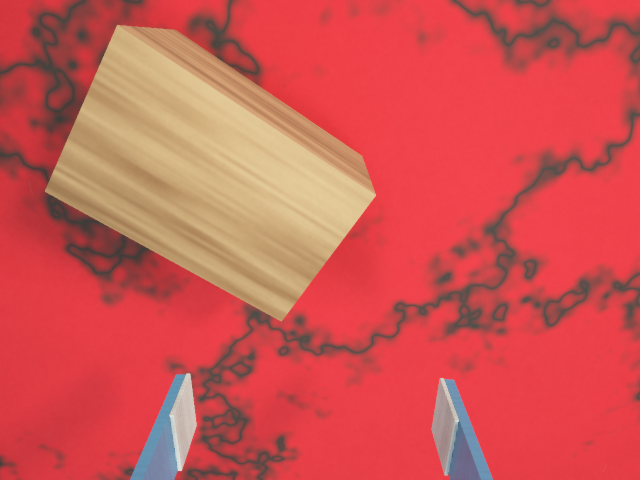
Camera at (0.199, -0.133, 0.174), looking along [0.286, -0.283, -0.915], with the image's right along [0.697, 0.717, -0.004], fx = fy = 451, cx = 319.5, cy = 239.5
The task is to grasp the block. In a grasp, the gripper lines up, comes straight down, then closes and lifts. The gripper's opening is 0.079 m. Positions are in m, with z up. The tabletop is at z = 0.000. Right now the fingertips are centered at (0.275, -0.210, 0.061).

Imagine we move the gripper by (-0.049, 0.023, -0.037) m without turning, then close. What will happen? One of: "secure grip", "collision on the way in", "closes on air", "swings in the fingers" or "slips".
collision on the way in

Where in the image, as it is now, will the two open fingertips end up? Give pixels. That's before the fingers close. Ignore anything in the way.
(155, 214) and (376, 219)
